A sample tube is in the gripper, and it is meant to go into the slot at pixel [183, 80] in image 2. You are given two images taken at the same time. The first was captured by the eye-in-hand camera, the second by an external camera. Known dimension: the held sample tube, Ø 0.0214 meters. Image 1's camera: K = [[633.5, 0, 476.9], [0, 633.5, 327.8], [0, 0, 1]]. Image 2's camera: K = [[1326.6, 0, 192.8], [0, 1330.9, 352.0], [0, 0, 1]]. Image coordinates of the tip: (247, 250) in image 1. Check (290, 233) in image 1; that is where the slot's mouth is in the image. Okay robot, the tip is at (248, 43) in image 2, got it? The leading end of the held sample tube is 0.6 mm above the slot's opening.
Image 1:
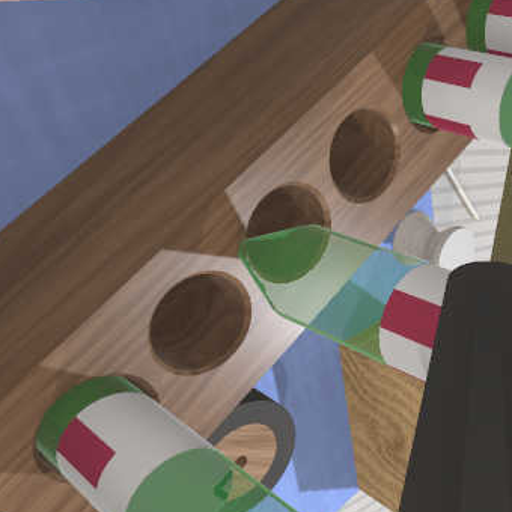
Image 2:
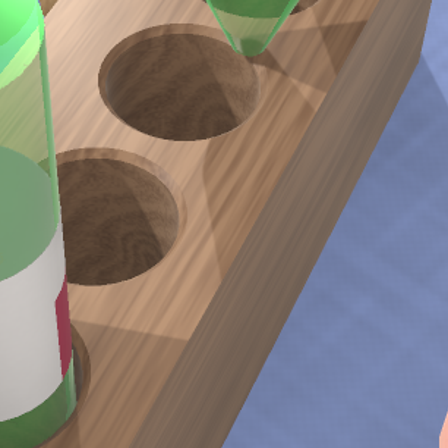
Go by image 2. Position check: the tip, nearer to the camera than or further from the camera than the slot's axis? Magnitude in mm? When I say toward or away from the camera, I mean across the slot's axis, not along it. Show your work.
Image 2: tip at (248, 43), slot at (183, 80)
Image 1: tip at (247, 250), slot at (290, 233)
Let g be the gap along the axis, d the offset away from image 2's camera, and s the offset to the right in image 2
s ≈ 9.7 mm
In image 2 it looks 5.7 mm out along the axis: 0.74 g + 0.67 d - 0.02 s = 5.7
In image 1 it looks 7.4 mm across the axis (down is positive): 1.0 d - 0.07 s = 7.4
Solving: g = 0.7 mm, d = 8.1 mm
=> 8.1 mm further
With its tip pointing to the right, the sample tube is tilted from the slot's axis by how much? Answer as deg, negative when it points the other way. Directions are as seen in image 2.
1
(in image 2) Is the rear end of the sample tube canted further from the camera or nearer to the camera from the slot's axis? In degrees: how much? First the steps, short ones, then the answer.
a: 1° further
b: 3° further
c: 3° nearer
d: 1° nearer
If it were straight, the sample tube would be seen about 49° from end-on
It's seen about 46° from end-on
Its rear end leans 49 - 46 = 3° nearer to the camera, so its tip points further from the camera
=> c
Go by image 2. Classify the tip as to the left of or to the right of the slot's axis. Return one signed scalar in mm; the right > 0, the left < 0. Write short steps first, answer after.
Tip at (248, 43), slot at (183, 80)
Gap along the axis ≈ 0.6 mm
Pushed straight in, it lands at (248, 46)
Its miss has a component of 63.6 px to the right
Scale that way ≈ 6.55 px/mm
Offset = 63.6 / 6.55 = 9.7 mm
=> 9.7
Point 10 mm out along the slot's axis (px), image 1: (317, 246)
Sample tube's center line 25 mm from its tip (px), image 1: (324, 280)
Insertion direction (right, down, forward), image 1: [-0.79, -0.36, 0.49]
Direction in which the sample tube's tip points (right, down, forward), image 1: [-0.82, -0.32, 0.47]
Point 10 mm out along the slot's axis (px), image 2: (184, 27)
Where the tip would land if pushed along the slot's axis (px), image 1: (246, 249)
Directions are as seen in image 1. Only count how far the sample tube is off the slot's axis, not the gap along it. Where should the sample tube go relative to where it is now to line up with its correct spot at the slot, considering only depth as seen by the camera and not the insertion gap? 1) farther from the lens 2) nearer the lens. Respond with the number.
1
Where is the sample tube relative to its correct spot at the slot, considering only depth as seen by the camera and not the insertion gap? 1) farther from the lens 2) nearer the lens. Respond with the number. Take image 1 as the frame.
2
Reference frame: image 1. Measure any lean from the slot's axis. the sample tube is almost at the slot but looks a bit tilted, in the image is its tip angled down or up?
its tip is angled down.
